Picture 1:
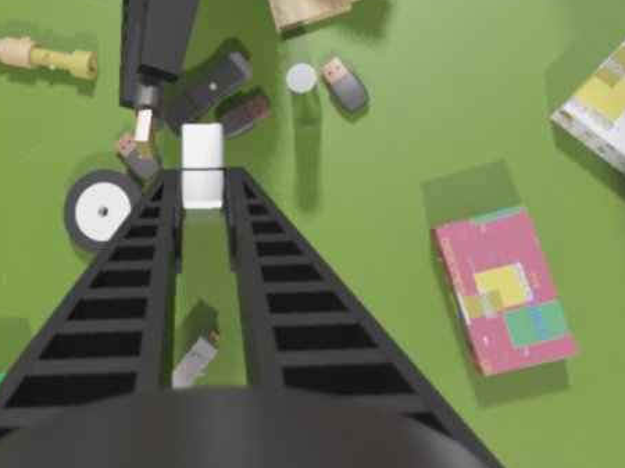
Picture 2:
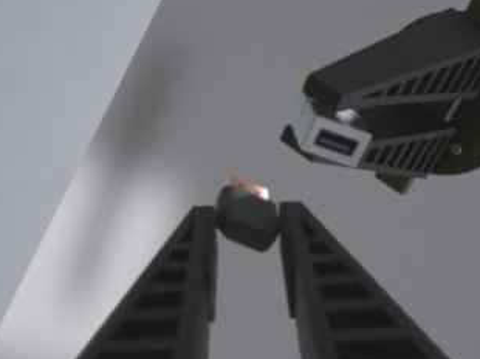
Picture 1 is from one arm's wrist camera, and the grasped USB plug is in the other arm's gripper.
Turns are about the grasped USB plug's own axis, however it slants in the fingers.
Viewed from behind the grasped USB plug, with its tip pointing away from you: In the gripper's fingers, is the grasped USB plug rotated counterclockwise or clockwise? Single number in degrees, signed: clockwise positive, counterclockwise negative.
27.1
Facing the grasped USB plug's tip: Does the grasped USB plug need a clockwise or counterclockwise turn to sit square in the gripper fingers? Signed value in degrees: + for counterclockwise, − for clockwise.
-27.1
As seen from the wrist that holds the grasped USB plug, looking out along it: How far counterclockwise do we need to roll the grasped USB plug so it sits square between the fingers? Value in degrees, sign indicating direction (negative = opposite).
27.1
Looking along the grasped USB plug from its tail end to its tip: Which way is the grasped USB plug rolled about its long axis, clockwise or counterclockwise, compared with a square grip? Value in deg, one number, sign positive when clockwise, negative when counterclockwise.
27.1
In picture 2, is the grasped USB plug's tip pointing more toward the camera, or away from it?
away
